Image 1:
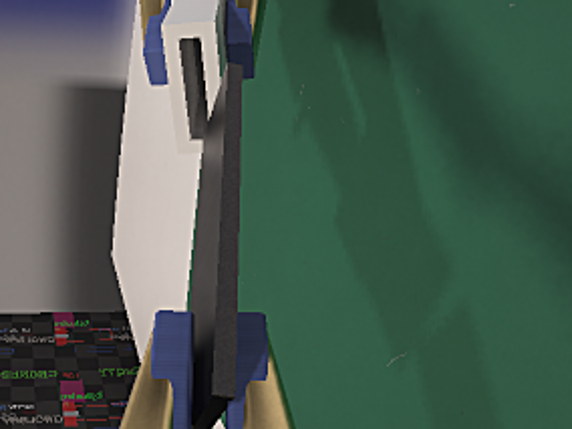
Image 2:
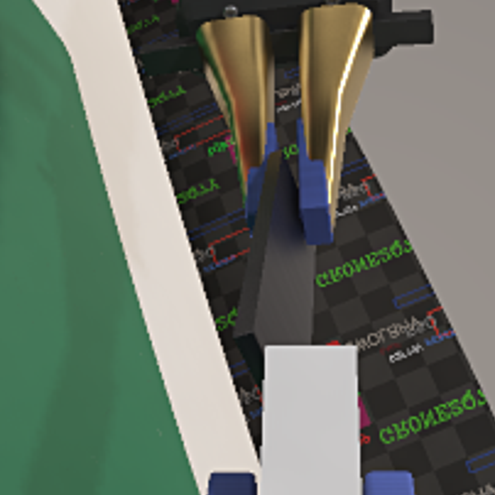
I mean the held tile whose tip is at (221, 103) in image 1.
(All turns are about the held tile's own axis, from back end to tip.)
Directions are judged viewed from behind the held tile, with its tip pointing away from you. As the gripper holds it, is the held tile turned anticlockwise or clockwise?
clockwise

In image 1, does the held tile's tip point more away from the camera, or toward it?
away

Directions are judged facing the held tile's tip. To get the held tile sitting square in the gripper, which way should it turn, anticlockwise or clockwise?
clockwise

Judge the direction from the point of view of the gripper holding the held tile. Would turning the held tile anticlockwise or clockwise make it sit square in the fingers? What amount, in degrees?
12.3° anticlockwise

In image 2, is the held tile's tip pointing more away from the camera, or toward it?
toward

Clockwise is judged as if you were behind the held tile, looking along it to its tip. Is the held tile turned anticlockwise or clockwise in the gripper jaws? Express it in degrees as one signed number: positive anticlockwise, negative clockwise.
-12.3
